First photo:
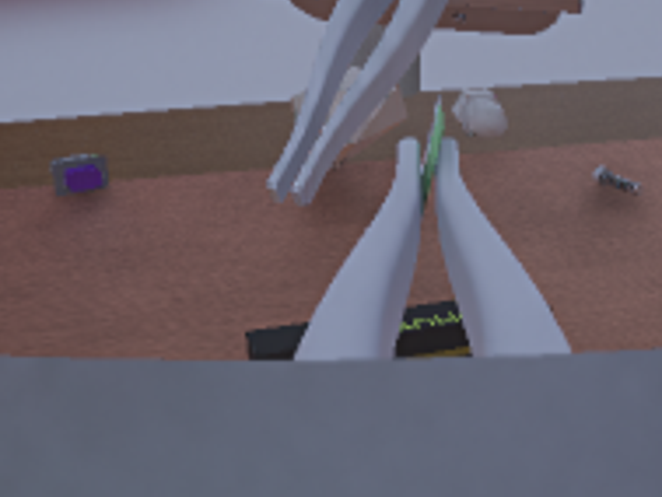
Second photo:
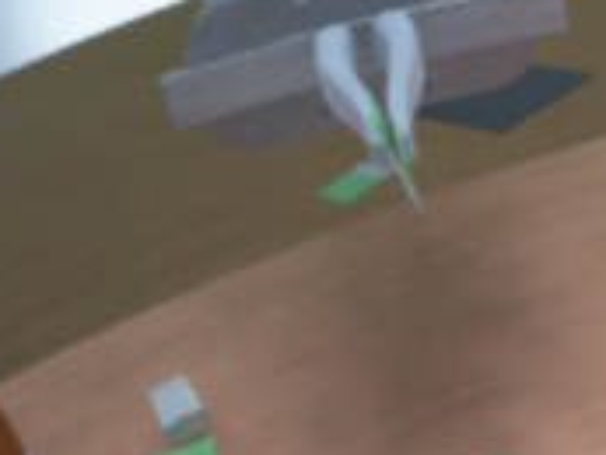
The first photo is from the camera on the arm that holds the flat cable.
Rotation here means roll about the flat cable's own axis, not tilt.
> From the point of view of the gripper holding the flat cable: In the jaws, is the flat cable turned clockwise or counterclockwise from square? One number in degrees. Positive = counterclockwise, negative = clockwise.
-15

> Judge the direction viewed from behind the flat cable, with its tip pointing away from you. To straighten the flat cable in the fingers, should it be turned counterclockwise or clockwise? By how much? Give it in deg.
15° counterclockwise

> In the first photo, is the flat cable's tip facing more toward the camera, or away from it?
Away

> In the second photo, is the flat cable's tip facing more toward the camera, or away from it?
Toward
